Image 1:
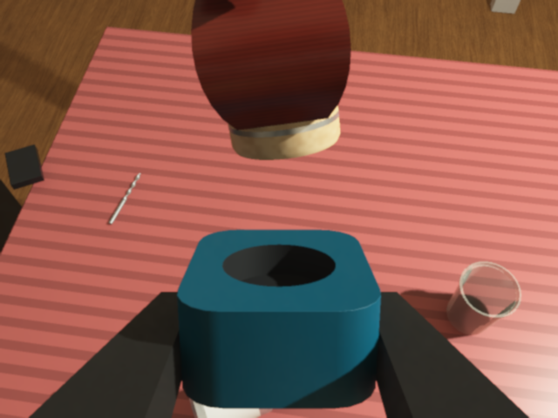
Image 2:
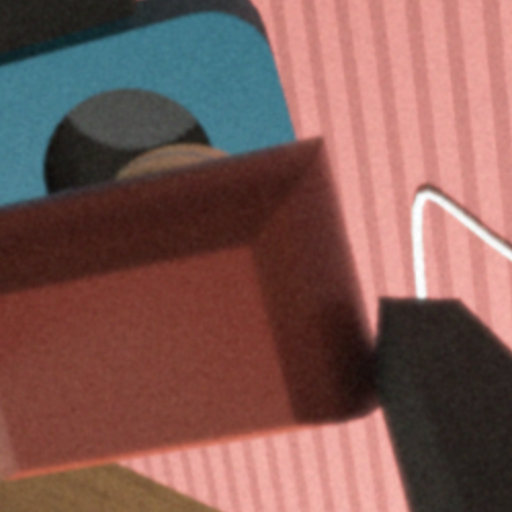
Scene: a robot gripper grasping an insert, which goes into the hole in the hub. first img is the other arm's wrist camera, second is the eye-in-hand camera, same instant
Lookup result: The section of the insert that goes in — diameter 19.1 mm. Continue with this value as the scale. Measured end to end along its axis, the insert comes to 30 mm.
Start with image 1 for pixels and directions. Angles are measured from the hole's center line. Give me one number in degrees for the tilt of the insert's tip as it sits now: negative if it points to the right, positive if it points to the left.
-7°
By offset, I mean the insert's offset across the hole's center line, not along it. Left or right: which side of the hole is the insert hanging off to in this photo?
right
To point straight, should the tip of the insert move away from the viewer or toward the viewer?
toward
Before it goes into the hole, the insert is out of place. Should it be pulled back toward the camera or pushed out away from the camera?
Pulled back
